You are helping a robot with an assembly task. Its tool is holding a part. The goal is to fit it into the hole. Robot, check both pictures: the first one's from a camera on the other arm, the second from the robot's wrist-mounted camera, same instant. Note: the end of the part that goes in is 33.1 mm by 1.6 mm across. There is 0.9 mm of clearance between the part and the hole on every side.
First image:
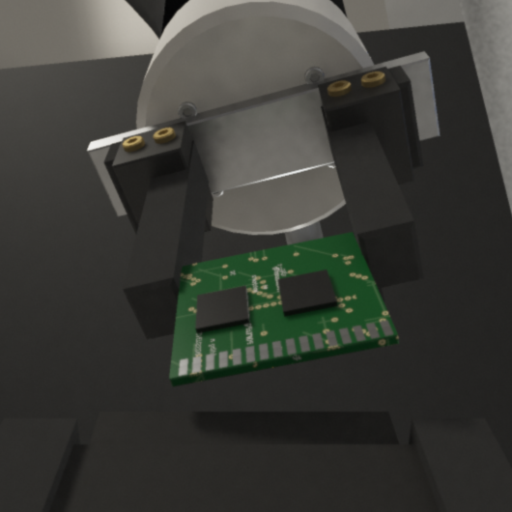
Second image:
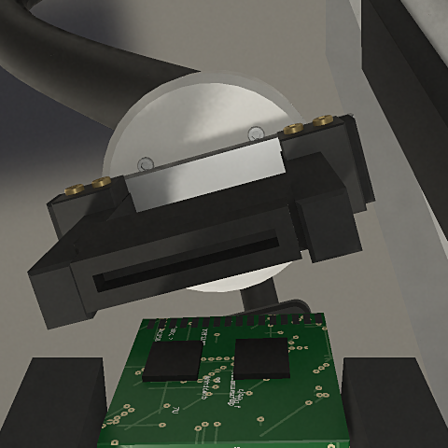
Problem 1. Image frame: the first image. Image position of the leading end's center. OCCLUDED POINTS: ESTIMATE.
[283, 362]
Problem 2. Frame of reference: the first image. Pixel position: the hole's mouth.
[244, 439]
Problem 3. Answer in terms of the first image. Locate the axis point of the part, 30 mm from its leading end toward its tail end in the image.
[268, 261]
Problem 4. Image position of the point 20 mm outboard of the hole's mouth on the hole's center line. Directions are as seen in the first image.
[244, 362]
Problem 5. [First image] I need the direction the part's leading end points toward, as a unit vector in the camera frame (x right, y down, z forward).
[0.04, 0.42, -0.91]
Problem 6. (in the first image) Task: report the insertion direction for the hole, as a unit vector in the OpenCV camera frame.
[0.00, 0.36, -0.93]
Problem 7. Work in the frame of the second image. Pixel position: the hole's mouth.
[184, 261]
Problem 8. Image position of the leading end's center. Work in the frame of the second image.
[232, 319]
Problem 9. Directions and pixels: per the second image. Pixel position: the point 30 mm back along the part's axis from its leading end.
[222, 428]
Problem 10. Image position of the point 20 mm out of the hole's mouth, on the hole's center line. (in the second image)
[170, 305]
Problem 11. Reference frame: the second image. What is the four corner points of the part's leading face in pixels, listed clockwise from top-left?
[142, 318], [323, 312], [324, 320], [143, 326]
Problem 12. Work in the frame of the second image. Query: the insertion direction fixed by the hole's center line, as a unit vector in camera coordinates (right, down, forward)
[0.07, -0.18, 0.98]
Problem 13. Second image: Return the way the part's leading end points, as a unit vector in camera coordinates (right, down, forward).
[0.08, -0.25, 0.96]
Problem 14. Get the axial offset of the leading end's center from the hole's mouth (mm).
1.4 mm
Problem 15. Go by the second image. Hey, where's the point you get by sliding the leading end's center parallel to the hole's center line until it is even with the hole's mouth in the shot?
[232, 315]
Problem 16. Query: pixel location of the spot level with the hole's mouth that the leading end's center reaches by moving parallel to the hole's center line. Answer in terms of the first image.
[284, 367]
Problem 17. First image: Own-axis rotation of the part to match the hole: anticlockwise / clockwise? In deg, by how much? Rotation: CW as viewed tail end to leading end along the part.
Anticlockwise, 11.8°
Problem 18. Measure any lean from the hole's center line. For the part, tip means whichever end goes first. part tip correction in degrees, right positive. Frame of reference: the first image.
-1.9
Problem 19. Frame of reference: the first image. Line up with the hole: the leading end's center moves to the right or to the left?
Left
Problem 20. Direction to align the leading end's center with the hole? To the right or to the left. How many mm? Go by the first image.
Left, 6.2 mm
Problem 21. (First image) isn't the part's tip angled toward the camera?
no
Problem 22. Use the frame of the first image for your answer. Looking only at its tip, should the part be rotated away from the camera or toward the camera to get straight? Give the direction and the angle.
Toward the camera, 3.8°
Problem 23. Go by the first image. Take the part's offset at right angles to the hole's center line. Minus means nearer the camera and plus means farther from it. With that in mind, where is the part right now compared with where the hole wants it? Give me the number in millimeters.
-12.2 mm
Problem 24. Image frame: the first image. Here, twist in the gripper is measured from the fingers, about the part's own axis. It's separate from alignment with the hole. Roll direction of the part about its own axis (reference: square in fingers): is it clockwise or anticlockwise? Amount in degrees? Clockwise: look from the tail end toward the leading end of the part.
Anticlockwise, 4.1°
